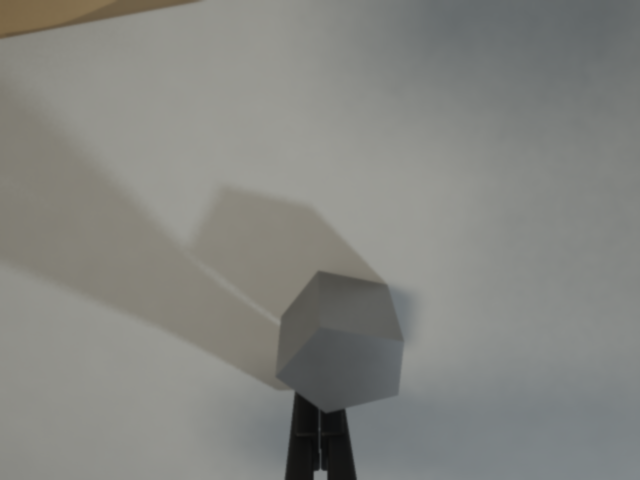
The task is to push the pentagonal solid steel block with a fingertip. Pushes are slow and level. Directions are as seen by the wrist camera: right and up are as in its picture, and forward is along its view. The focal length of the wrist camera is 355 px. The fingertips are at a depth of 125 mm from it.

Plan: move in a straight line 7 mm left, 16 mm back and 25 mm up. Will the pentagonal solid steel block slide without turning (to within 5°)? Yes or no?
No
